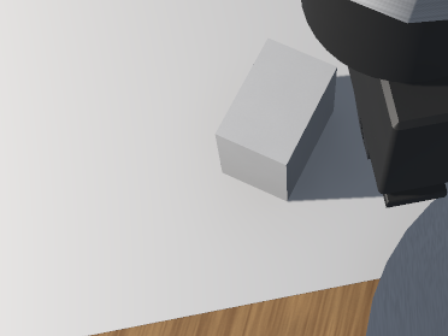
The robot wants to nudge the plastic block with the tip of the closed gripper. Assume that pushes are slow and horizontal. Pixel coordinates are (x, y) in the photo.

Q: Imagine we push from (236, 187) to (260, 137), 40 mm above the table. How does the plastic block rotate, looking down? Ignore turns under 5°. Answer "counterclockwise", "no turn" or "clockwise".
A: no turn
